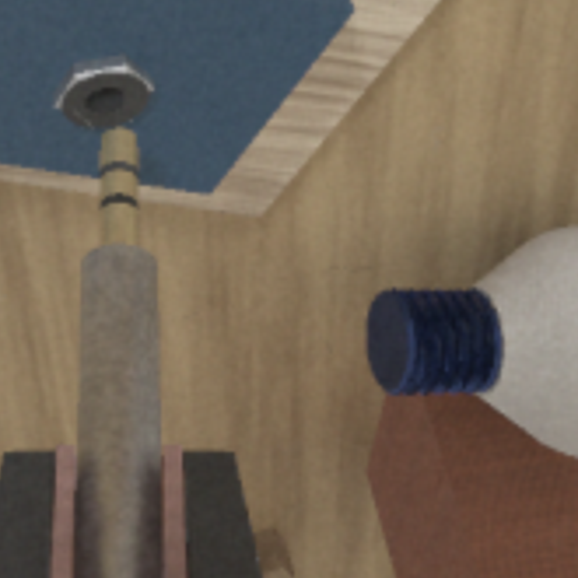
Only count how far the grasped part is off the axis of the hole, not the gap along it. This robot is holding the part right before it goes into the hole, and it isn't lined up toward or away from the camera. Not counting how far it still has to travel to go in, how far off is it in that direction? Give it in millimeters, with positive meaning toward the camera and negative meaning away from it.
+2.5 mm

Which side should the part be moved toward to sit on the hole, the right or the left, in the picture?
left

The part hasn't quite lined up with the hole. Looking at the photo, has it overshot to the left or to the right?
It has overshot to the right.

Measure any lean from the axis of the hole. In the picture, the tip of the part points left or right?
right

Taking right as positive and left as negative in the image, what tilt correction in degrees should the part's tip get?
-9°
